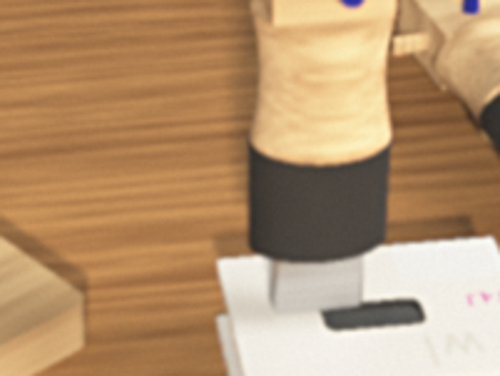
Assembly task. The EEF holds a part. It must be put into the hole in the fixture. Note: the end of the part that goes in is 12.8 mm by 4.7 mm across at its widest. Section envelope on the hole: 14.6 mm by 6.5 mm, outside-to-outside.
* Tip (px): (315, 301)
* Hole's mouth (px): (373, 314)
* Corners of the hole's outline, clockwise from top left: (317, 304), (418, 296), (429, 324), (326, 333)
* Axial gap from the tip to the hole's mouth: 2 mm
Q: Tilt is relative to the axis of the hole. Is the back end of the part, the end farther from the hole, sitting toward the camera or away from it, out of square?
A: Away from it
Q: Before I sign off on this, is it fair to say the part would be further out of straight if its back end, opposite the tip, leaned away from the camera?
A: Yes
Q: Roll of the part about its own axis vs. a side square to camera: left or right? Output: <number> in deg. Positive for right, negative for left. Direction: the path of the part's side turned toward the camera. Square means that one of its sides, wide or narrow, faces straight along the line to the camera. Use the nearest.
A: +14
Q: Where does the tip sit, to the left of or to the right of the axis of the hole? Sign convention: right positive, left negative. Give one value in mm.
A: -8
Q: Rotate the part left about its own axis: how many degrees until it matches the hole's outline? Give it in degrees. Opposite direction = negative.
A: +3
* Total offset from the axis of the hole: 8 mm
